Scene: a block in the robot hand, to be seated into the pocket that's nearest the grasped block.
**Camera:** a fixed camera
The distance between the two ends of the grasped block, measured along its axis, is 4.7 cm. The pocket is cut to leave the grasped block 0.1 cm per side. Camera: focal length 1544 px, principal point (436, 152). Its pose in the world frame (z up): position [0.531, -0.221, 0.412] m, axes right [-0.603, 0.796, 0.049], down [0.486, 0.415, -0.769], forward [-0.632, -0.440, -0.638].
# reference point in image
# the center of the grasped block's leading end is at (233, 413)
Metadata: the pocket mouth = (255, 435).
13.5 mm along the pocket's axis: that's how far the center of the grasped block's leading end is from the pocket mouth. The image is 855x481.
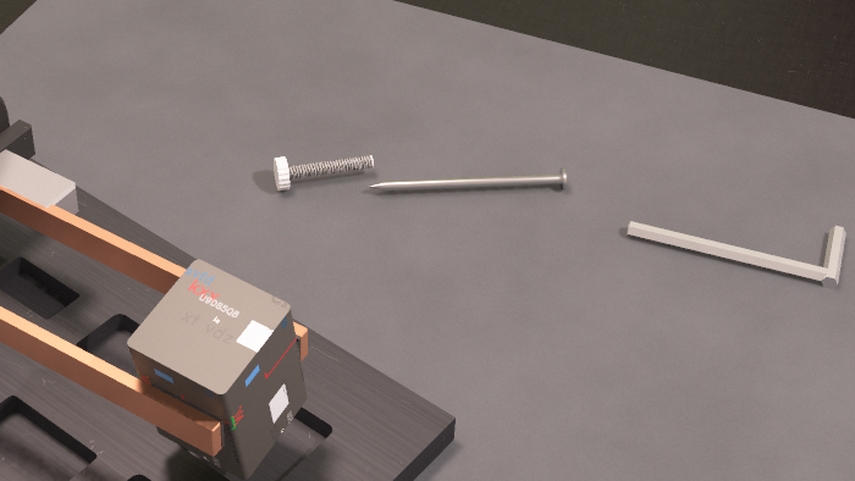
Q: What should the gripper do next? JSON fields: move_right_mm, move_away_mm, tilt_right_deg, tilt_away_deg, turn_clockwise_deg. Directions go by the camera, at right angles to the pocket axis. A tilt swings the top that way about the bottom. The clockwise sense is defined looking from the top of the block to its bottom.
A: {"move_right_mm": 6.2, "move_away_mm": 2.7, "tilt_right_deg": 6, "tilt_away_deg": 10, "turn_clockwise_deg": 6}
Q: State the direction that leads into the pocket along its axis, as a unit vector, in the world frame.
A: [0.00, 0.00, -1.00]
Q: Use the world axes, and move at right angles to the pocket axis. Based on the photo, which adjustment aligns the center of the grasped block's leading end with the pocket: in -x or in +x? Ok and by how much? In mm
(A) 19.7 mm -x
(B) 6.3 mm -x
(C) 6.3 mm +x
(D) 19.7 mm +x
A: B
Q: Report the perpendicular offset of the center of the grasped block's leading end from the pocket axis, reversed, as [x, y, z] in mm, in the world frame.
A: [-6.3, 2.5, 0.0]
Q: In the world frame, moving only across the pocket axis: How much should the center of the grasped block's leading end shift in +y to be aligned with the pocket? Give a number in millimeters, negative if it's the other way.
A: 2.5
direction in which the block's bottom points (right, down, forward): [0.03, 0.63, 0.77]
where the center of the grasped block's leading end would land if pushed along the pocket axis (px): (234, 443)
